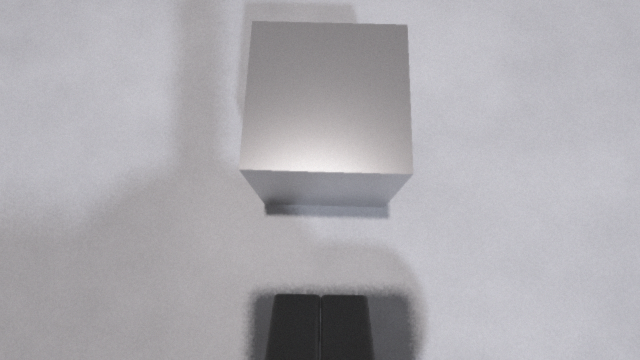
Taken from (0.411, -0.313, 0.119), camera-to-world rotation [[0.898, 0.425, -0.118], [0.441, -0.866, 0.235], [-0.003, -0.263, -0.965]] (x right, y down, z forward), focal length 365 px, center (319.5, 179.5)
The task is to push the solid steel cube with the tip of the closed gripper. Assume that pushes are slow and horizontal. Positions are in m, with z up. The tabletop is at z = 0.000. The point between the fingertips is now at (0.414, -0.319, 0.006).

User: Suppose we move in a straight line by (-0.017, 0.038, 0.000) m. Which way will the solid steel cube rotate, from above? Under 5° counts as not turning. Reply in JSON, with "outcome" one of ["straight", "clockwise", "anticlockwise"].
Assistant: {"outcome": "straight"}
